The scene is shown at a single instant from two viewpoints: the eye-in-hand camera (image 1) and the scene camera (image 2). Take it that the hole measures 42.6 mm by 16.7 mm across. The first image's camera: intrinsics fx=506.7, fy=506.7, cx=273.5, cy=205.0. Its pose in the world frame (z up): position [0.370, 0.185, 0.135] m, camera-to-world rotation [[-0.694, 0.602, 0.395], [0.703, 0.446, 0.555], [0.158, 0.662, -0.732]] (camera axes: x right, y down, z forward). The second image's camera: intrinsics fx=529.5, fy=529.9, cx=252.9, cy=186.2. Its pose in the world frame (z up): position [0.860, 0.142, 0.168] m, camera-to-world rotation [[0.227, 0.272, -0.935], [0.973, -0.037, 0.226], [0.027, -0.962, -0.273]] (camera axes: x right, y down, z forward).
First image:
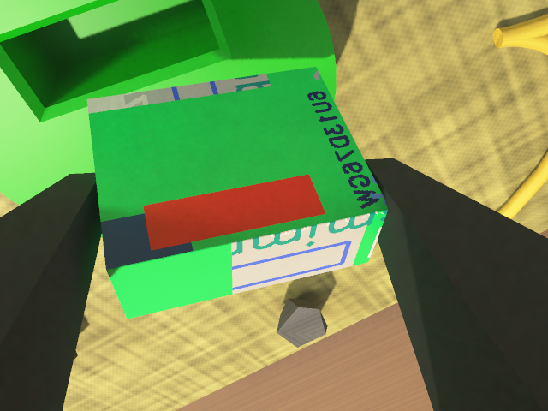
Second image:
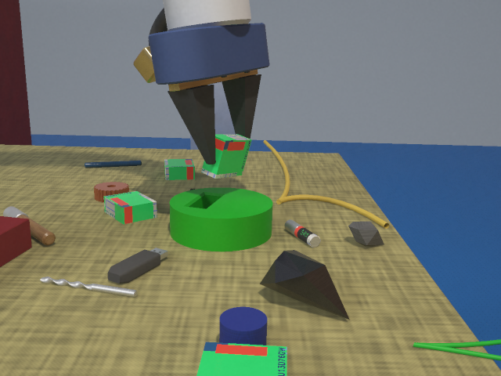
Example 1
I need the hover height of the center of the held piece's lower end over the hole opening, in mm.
21 mm
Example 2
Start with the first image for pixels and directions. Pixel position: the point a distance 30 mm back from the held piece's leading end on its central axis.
(247, 241)
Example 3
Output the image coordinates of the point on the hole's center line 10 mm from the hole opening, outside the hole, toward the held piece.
(109, 71)
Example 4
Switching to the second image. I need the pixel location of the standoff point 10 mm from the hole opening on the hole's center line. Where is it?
(205, 189)
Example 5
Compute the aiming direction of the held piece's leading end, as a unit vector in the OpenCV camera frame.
[-0.27, 0.93, 0.26]
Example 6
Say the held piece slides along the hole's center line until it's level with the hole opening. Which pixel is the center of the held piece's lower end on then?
(221, 196)
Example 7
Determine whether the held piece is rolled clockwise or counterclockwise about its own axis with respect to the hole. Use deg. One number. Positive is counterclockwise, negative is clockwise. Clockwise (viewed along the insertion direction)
-16
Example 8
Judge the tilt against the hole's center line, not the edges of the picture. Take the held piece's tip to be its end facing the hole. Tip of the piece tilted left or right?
Left
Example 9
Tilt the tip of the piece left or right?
Right
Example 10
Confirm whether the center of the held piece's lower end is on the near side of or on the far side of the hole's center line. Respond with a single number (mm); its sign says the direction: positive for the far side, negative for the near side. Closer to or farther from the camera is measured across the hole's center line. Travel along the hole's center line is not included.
12
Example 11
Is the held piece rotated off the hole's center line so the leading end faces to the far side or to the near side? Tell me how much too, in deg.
Far side, 1°
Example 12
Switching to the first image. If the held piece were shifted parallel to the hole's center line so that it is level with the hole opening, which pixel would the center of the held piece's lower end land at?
(203, 65)
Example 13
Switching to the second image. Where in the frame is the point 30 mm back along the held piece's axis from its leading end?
(230, 142)
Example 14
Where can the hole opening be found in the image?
(205, 199)
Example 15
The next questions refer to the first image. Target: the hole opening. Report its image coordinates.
(113, 49)
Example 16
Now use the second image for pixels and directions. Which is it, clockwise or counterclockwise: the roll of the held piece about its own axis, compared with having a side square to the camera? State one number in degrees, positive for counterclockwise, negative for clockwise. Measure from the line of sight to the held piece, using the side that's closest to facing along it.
-32
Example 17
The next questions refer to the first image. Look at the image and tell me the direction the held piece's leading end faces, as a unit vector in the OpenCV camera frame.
[-0.28, -0.78, 0.56]
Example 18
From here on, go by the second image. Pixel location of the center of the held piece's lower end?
(222, 173)
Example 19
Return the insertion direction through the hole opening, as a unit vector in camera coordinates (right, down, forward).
[-0.03, 0.96, 0.27]
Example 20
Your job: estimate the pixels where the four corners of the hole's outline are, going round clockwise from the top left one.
(186, 205), (205, 192), (222, 194), (204, 208)
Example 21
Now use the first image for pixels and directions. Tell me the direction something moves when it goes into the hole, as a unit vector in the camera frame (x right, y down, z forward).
[-0.16, -0.66, 0.73]
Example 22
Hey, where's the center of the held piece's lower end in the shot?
(208, 114)
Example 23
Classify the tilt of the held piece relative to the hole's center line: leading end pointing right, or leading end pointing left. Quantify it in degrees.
Left, 9°
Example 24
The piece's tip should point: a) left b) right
b
